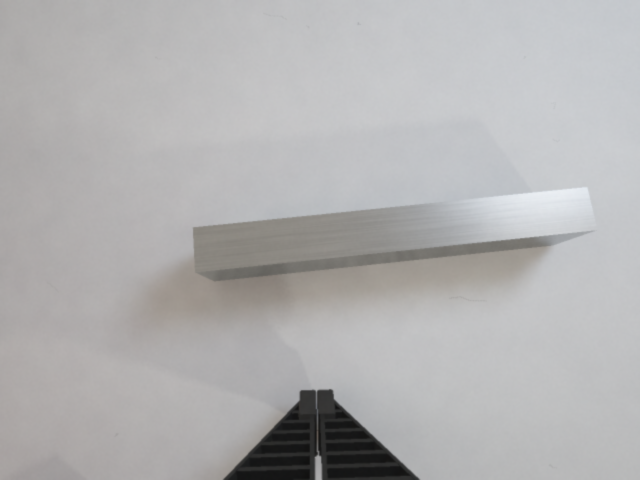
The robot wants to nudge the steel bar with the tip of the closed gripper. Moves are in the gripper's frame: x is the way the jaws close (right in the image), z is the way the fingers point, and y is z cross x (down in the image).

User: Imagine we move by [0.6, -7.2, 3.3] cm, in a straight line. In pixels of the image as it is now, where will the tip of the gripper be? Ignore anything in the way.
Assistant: [326, 219]

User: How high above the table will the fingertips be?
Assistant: 0.8 cm

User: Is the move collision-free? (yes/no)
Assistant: no

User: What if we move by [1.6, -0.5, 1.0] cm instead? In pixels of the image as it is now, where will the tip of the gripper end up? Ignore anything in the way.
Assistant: [352, 385]
